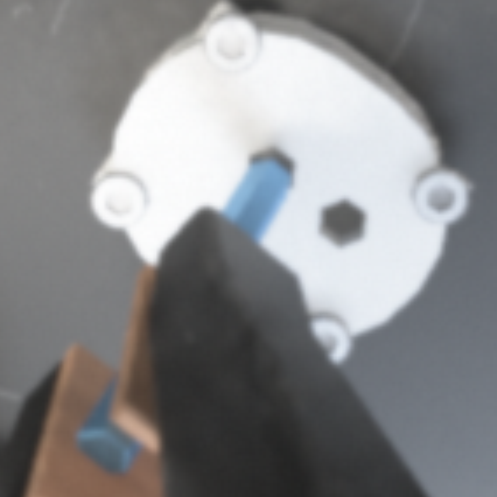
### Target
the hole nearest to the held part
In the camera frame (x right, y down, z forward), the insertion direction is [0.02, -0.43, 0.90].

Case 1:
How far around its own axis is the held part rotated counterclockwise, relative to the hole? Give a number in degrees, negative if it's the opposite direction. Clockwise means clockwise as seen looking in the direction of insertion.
-5
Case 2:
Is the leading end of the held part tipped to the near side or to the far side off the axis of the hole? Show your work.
Leading end at (269, 179)
50 mm back along its center line: (117, 428)
If it were straight, that would be at (244, 345)
The difference has a component of 112.4 px to the far side
At about 9.92 px/mm, that's 112.4 / 9.92 = 11.3 mm
Its rear end leans asin(11.3 / 50) = 13° that way, so its leading end points to the near side
Answer: near side
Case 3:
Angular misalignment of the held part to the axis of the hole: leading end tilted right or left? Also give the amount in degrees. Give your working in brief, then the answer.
Leading end at (269, 179)
50 mm back along its center line: (117, 428)
If it were straight, that would be at (244, 345)
The difference has a component of 116.7 px left
At about 10.98 px/mm, that's 116.7 / 10.98 = 10.6 mm
Its rear end leans asin(10.6 / 50) = 12° that way, so its leading end points right
Answer: right, 12 deg
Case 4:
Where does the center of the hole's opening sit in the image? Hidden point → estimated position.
(270, 171)
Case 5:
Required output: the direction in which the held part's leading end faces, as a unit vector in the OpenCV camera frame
[0.27, -0.58, 0.77]
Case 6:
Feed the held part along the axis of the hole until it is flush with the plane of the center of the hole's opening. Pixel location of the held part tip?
(270, 172)
